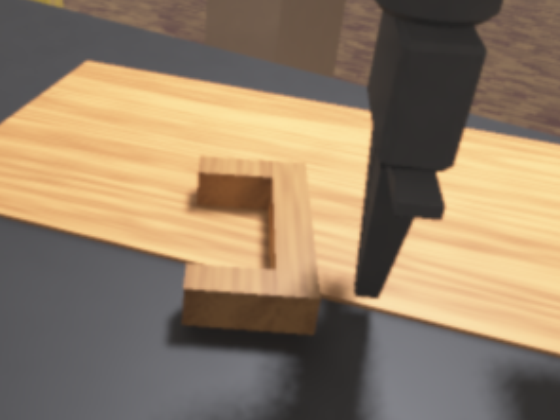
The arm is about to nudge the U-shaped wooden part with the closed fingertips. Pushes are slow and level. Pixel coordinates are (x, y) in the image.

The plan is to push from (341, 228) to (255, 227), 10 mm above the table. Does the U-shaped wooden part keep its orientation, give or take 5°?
No.
